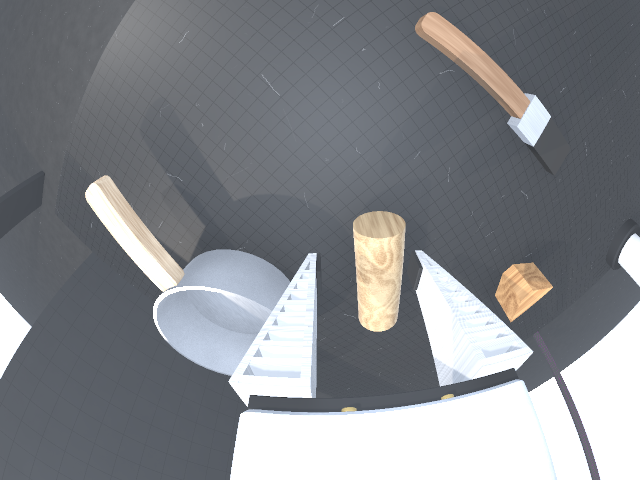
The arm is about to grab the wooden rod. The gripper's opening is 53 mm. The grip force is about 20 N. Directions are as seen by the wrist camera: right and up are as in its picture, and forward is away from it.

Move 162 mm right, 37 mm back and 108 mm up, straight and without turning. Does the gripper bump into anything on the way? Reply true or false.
false

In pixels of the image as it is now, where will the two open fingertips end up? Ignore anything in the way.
(548, 107) and (584, 123)

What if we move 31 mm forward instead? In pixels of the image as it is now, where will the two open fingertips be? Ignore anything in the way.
(320, 260) and (394, 258)

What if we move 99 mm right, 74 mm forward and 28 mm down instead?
(426, 284) and (472, 280)
